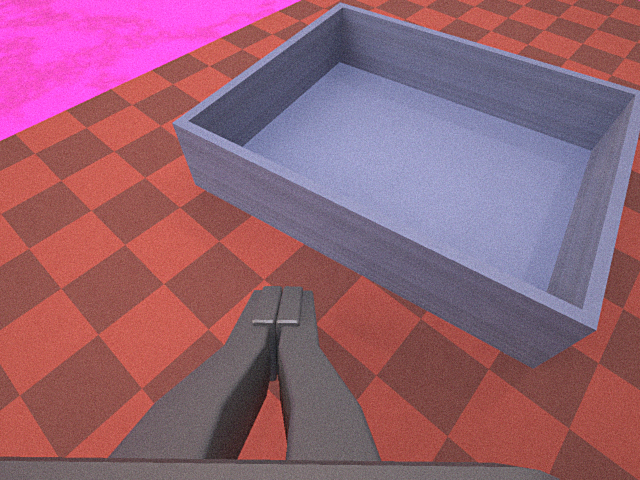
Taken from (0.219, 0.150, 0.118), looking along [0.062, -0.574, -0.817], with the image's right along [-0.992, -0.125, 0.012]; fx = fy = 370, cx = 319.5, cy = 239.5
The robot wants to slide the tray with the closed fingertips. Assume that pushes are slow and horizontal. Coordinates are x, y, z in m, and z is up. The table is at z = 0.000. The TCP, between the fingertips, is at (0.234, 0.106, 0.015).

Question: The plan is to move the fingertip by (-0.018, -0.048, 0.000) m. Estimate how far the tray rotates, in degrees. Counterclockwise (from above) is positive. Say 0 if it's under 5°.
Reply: 0
